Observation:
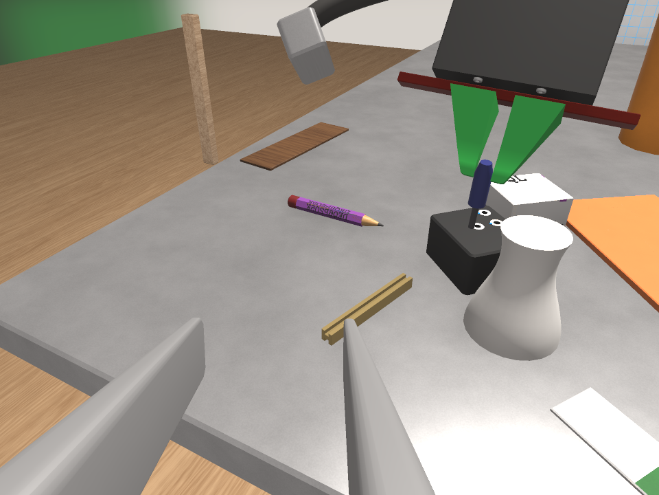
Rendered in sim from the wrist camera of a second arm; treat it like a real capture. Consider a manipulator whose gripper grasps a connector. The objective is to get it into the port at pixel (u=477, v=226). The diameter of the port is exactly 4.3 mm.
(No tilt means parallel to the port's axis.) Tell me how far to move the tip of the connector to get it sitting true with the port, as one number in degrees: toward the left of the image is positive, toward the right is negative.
-2°
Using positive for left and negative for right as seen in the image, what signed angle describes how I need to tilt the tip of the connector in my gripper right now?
-2°
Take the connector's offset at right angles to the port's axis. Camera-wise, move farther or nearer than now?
Farther
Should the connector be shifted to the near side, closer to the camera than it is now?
No
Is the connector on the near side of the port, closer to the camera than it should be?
Yes
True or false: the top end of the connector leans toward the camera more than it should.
True
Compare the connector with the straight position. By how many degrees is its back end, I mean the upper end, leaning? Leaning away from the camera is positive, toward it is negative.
-5°
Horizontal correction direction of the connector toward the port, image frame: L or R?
R
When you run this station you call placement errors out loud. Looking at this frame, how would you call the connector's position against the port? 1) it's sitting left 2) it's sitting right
1
